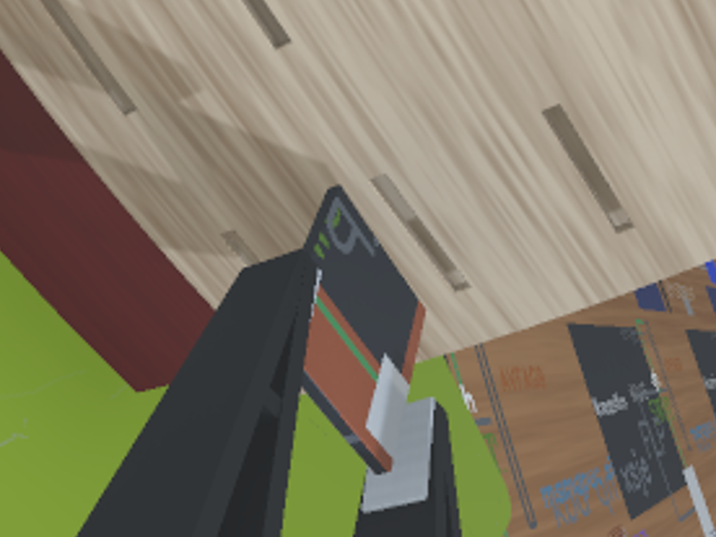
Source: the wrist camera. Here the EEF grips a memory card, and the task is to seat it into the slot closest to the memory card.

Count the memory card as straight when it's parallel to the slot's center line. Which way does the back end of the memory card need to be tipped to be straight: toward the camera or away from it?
The back end needs to be tipped away from the camera.
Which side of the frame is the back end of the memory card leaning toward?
Left
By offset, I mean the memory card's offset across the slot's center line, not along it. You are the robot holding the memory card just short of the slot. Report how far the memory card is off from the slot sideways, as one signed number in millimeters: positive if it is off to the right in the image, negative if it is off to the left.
-5.7 mm
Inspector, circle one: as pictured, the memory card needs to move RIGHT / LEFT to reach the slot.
Right
